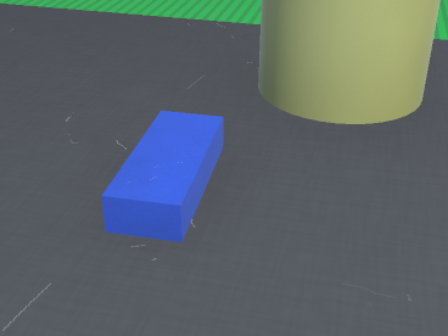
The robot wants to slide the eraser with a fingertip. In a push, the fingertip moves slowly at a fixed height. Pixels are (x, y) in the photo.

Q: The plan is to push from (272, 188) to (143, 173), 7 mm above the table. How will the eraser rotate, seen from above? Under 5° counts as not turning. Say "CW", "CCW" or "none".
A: CW
